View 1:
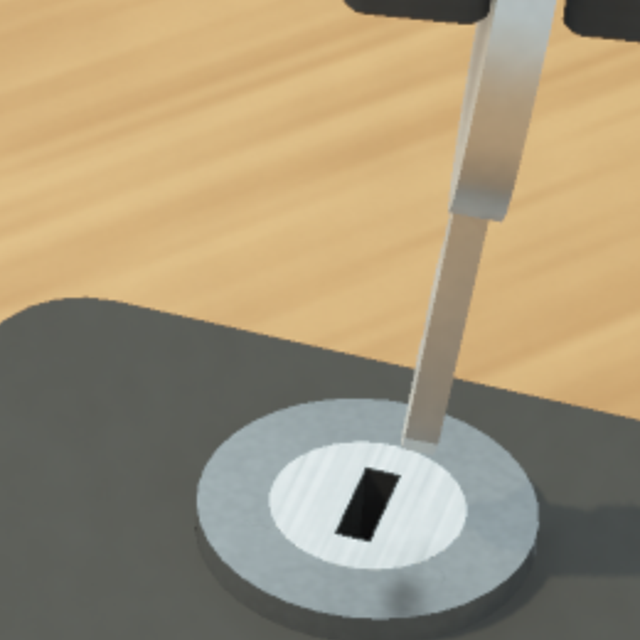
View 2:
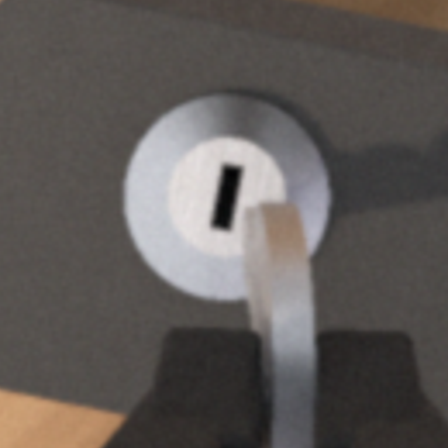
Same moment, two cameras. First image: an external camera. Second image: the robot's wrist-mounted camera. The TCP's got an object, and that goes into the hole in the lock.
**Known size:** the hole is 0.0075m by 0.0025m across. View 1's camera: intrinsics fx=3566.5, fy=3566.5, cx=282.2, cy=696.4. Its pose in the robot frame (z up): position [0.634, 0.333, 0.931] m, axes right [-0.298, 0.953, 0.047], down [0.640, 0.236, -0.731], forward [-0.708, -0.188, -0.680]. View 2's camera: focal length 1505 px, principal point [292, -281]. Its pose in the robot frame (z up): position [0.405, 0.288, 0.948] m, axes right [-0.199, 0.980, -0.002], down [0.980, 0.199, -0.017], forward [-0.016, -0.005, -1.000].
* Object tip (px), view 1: [418, 441]
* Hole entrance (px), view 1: [367, 504]
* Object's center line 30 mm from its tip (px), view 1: [503, 59]
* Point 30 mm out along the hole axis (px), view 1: [399, 126]
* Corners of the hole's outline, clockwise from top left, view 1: [365, 467], [401, 475], [370, 543], [333, 534]
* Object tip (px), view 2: [251, 224]
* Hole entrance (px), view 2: [226, 197]
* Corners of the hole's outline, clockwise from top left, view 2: [222, 161], [244, 166], [231, 232], [209, 227]
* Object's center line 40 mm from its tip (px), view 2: [285, 390]
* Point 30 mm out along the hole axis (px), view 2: [212, 295]
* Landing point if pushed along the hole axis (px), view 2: [253, 205]
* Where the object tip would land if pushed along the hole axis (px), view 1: [411, 518]

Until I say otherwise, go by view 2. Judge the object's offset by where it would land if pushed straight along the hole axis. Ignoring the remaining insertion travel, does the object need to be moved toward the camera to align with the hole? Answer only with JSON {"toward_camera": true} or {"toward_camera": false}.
{"toward_camera": true}

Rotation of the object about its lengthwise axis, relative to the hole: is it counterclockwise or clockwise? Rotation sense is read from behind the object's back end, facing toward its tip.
Counterclockwise

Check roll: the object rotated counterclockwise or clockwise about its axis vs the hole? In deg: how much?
Counterclockwise, 11 deg

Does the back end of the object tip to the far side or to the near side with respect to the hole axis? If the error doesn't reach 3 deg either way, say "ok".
ok

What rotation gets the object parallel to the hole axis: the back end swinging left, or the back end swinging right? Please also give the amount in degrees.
Left, 6 deg

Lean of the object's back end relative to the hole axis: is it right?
Yes

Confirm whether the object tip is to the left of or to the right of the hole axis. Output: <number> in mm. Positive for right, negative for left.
3.1

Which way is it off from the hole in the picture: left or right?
Right

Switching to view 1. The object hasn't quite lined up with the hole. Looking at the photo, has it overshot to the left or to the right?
It has overshot to the right.
